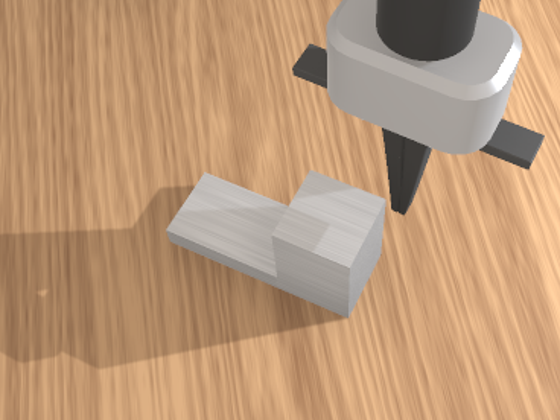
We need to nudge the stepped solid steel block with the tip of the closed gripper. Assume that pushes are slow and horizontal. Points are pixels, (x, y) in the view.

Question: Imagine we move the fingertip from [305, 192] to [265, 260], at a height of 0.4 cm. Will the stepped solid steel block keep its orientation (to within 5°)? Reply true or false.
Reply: false
